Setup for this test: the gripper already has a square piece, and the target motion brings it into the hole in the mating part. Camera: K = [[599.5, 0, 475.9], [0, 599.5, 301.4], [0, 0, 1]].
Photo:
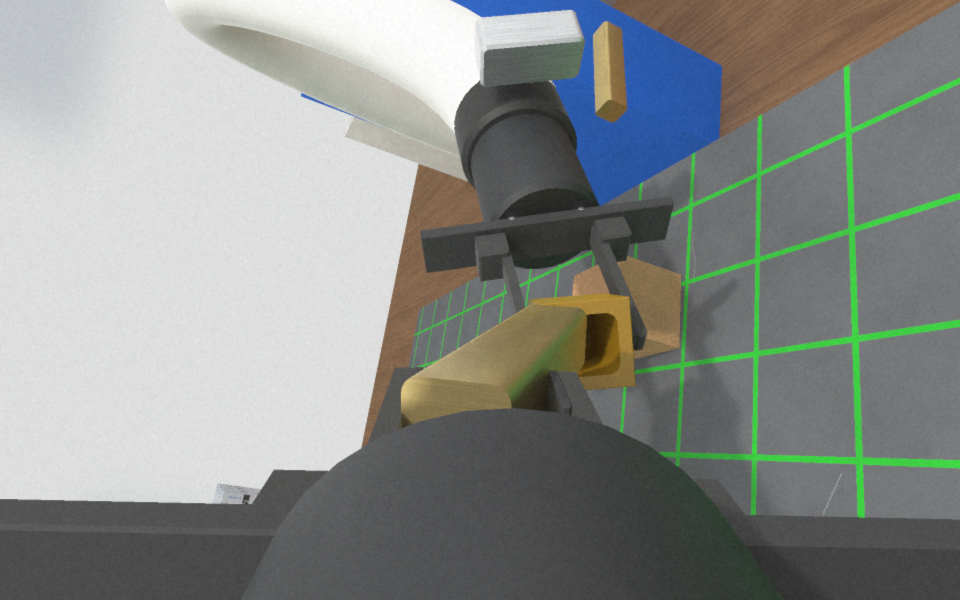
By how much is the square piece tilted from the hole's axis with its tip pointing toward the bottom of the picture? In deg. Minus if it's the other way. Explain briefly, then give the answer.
Tip at [554, 336]
50 mm back along its center line: [519, 370]
If it were straight, that would be at [579, 355]
The difference has a component of 16.5 px toward the bottom of the picture
At about 3.67 px/mm, that's 16.5 / 3.67 = 4.5 mm
Its tail end leans asin(4.5 / 50) = 5° that way, so its tip points toward the top of the picture
Answer: -5
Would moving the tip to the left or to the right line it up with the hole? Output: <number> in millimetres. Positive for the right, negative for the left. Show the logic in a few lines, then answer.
Tip at [554, 336], hole at [588, 345]
Gap along the axis ≈ 26.2 mm
Pushed straight in, it lands at [544, 330]
Its miss has a component of 43.4 px to the left
Scale that way ≈ 2.52 px/mm
Offset = 43.4 / 2.52 = 17.2 mm
Answer: 17.2
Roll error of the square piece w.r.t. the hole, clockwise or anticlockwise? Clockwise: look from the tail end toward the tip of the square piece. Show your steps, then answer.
Across its tip, its midline runs from [523, 334] to [585, 339]
Matched to the hole, that would run from [523, 337] to [585, 335]
So it's rolled about 7° clockwise
Answer: clockwise
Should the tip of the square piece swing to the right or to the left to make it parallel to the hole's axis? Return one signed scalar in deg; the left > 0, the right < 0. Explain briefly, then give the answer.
Tip at [554, 336]
50 mm back along its center line: [519, 370]
If it were straight, that would be at [579, 355]
The difference has a component of 58.2 px to the left
At about 3.69 px/mm, that's 58.2 / 3.69 = 15.8 mm
Its tail end leans asin(15.8 / 50) = 18° that way, so its tip points to the right
Answer: 18
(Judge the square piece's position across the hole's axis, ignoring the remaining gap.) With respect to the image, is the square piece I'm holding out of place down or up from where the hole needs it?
up
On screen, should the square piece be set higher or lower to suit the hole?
lower
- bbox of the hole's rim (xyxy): [554, 311, 621, 378]
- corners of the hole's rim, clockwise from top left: [554, 317], [617, 311], [621, 373], [559, 378]
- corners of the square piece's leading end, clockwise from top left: [524, 303], [587, 308], [584, 370], [522, 364]
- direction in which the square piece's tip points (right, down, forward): [0.31, -0.13, 0.94]
